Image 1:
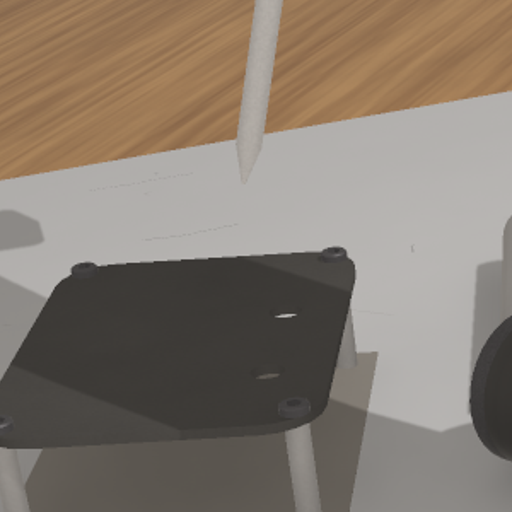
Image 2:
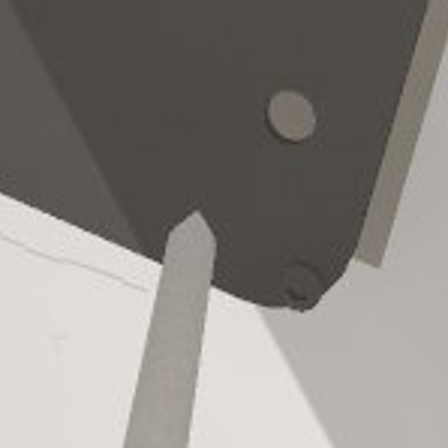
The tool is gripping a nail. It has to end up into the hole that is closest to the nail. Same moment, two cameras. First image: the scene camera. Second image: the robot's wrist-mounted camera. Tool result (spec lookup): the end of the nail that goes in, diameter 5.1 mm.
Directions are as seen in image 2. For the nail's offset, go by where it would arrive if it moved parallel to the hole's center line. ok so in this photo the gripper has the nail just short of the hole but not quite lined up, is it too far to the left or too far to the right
too far to the right
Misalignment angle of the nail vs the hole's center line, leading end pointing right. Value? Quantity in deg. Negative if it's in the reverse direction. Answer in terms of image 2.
-16
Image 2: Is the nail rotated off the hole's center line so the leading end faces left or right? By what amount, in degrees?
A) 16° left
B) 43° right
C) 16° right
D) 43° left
A
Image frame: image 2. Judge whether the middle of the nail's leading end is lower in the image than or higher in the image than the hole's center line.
Higher
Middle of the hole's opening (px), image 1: x=267, y=371
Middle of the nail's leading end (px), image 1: x=243, y=183
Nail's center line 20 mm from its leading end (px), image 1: x=257, y=83
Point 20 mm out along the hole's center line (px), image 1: x=254, y=280
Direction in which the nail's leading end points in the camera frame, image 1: [-0.20, 0.87, 0.44]
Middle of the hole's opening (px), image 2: x=289, y=118
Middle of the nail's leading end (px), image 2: x=197, y=215
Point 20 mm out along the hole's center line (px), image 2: x=244, y=169
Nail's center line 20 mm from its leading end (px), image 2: x=181, y=302
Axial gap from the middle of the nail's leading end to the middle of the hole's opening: 39 mm
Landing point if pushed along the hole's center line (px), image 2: x=295, y=105
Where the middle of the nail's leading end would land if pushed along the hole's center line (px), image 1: x=270, y=367
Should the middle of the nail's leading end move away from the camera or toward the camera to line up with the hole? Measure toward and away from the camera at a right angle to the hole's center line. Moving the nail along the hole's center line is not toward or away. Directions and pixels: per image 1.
Toward
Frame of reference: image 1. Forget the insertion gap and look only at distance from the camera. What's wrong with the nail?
Too far from the camera.
